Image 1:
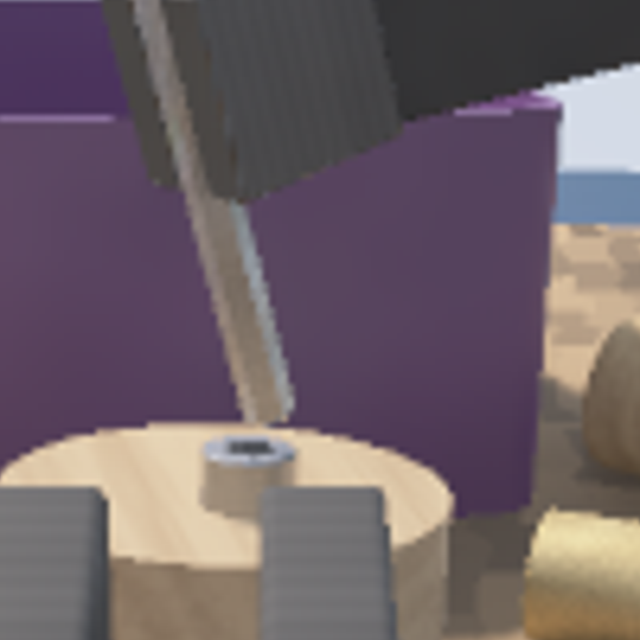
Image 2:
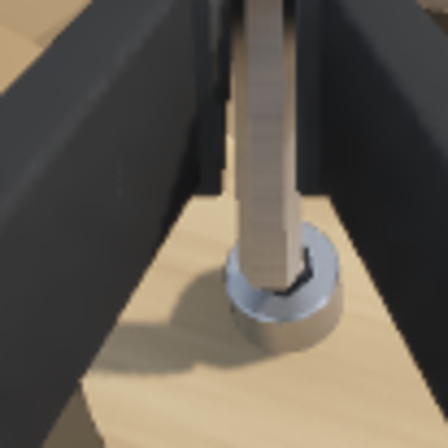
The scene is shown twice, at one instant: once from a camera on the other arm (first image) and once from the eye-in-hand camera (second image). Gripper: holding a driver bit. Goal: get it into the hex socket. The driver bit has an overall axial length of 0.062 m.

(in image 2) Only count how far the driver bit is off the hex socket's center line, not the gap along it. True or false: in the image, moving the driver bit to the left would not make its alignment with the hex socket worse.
False
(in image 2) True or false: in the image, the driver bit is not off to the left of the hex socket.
False
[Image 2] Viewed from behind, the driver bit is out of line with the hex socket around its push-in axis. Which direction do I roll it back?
Clockwise
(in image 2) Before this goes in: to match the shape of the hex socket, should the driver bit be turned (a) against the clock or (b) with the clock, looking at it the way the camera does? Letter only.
b
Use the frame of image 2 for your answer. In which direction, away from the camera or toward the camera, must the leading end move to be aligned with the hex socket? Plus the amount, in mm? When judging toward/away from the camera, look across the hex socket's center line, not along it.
away, 2.5 mm
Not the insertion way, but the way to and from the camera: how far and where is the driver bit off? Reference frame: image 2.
2.5 mm too close to the camera
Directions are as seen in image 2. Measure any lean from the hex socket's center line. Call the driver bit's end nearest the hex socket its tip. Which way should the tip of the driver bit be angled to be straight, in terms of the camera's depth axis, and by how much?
Away from the camera, 15°
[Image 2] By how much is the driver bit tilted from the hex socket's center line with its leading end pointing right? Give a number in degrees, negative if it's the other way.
-7
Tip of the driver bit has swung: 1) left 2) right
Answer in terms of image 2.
1
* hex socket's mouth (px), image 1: [249, 448]
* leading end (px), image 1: [270, 416]
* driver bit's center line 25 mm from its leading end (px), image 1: [224, 237]
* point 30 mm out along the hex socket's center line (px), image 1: [257, 221]
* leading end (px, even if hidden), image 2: [270, 271]
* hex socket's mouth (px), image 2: [281, 267]
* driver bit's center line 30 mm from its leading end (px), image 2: [266, 52]
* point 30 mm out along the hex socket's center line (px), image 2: [255, 118]
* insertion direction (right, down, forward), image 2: [0.07, 0.63, 0.77]
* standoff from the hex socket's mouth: 4.2 mm
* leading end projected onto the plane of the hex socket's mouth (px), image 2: [274, 289]
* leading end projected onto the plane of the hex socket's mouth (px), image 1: [269, 447]
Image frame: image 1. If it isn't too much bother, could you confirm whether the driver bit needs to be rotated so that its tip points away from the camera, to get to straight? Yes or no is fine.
No
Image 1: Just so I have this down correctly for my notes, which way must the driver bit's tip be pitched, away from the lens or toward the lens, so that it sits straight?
Toward
